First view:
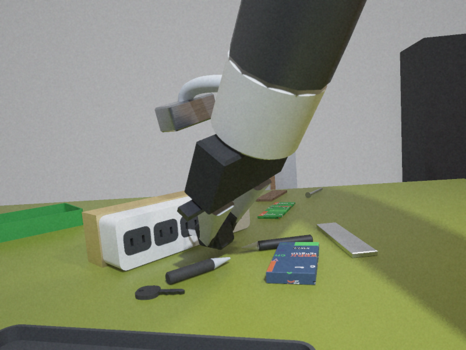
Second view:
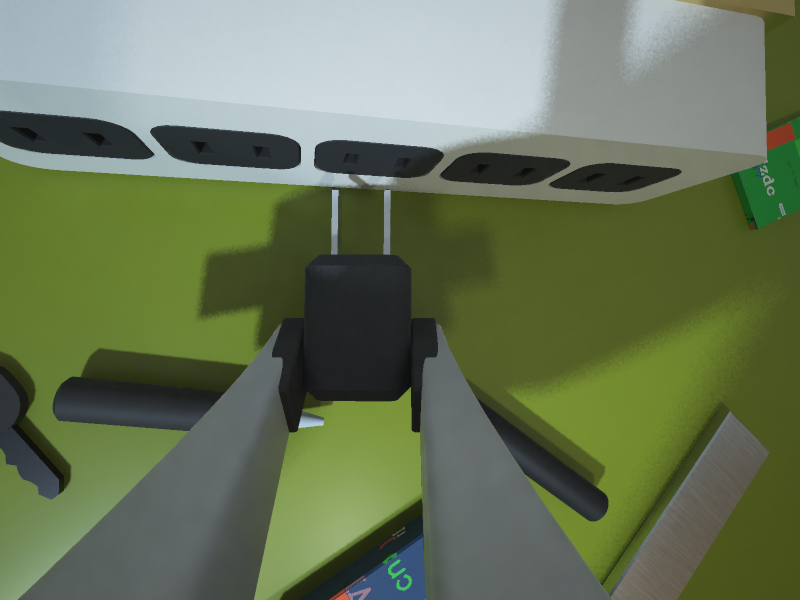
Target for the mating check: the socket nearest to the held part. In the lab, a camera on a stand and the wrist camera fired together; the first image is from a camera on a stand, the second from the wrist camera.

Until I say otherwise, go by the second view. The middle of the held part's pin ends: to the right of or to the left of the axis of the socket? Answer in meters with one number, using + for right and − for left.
-0.004

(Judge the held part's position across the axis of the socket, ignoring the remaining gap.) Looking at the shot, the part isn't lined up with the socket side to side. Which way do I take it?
Right

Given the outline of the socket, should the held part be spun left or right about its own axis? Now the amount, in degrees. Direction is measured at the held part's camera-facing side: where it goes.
right, 13 deg

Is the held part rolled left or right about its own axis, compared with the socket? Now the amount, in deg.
left, 13 deg

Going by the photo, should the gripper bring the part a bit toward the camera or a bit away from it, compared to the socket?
A bit toward the camera, 3 mm.

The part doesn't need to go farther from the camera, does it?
No, it doesn't.

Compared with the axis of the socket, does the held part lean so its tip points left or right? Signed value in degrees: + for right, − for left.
1
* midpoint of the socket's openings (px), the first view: (191, 224)
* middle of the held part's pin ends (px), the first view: (193, 229)
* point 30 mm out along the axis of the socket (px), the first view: (209, 228)
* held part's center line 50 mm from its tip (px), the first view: (225, 234)
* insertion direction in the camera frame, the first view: [-0.71, -0.03, 0.70]
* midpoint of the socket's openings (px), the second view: (376, 161)
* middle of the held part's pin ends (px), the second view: (362, 192)
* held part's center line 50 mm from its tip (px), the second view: (360, 393)
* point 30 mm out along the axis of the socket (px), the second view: (376, 283)
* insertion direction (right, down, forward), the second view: [0.00, -1.00, 0.02]
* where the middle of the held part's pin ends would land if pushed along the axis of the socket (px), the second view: (362, 165)
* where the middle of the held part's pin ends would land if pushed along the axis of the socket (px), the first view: (189, 228)
